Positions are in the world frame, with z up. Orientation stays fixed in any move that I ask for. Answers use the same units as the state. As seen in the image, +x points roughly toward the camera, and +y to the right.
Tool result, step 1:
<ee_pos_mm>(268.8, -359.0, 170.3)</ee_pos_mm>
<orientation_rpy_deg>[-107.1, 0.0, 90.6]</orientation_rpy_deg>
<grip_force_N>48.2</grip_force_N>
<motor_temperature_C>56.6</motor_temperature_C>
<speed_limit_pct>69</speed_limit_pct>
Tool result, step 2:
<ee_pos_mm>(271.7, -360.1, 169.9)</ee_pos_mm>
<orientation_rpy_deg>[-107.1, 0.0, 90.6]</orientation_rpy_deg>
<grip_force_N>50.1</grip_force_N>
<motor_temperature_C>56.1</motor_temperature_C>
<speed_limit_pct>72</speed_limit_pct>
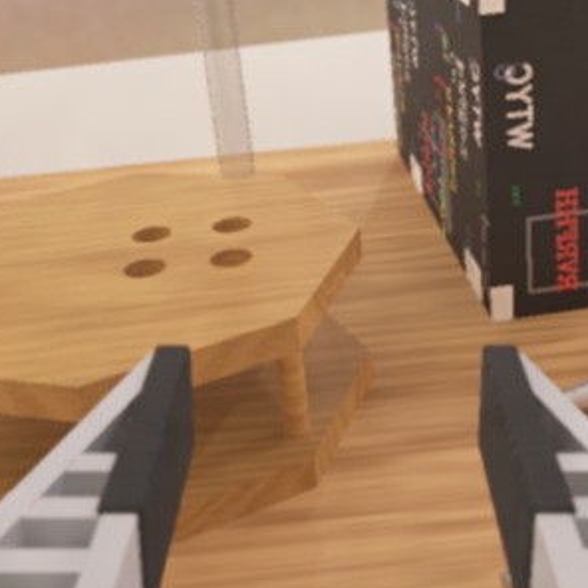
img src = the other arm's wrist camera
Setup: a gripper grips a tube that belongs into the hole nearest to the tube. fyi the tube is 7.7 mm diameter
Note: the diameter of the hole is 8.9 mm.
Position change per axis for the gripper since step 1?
(2.9, -1.1, -0.4)
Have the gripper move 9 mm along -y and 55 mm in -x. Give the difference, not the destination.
(-55.0, -9.0, 0.0)
